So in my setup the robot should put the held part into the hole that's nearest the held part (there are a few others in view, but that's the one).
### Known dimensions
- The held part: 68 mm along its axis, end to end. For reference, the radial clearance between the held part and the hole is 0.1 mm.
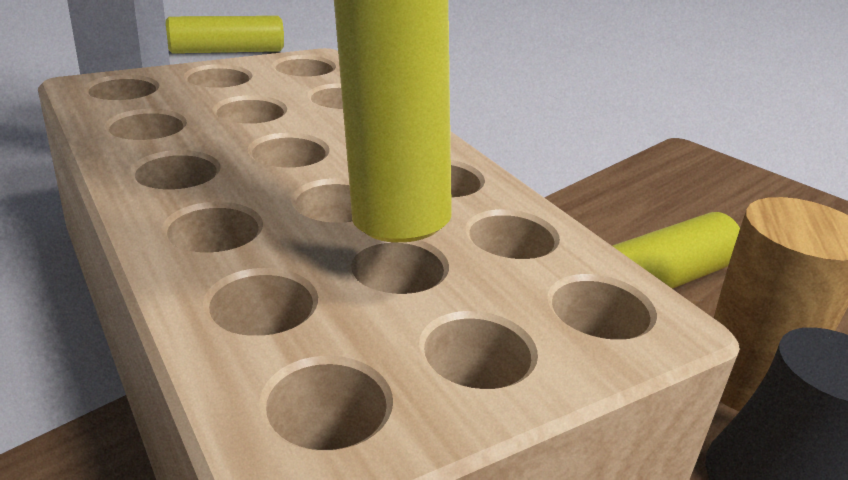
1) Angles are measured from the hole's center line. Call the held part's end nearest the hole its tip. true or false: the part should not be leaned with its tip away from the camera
false
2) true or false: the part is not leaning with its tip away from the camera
true
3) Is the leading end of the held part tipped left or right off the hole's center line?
right
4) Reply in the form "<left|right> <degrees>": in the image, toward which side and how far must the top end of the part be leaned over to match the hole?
right 6
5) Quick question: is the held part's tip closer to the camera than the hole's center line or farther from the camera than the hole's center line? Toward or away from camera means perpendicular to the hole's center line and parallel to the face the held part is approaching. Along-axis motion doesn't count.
closer
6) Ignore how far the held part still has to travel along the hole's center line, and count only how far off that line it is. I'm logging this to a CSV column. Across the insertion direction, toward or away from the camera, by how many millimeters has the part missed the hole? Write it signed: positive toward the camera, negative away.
5.4
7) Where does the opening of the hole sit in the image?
(397, 263)
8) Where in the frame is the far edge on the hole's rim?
(399, 238)
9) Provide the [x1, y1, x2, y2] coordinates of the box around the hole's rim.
[351, 238, 444, 290]
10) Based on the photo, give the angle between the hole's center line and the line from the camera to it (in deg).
56°
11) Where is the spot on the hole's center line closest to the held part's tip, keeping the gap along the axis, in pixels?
(401, 211)
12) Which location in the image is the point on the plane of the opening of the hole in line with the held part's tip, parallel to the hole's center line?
(398, 276)
